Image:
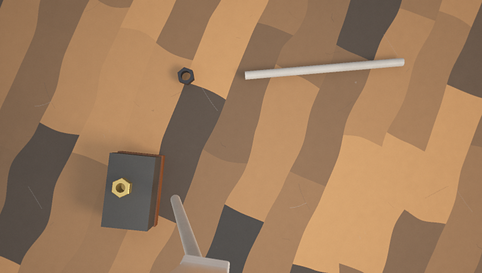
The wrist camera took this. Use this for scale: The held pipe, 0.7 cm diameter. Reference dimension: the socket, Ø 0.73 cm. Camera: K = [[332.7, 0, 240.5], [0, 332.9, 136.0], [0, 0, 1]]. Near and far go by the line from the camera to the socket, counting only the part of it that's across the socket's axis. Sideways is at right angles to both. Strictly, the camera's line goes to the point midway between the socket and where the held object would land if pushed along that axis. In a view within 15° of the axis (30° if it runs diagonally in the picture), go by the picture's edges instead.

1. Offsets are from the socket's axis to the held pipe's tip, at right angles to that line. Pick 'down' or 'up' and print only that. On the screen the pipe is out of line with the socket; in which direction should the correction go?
up
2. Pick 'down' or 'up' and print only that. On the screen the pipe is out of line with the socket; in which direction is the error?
down
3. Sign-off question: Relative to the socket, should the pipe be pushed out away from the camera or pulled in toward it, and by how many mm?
Out away from the camera, 34.2 mm
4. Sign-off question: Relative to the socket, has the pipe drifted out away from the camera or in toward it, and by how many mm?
In toward the camera, 34.2 mm
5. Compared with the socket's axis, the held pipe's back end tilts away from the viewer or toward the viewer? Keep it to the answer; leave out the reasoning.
toward
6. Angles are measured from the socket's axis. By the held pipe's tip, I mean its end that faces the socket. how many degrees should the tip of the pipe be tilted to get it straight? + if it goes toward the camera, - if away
+11°
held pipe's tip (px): (175, 199)
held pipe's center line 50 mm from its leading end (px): (182, 221)
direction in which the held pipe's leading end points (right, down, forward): [-0.27, -0.08, 0.96]
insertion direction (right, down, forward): [-0.01, 0.04, 1.00]
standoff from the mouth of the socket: 3.3 mm
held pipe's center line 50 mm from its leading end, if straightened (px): (159, 211)
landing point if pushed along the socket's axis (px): (176, 198)
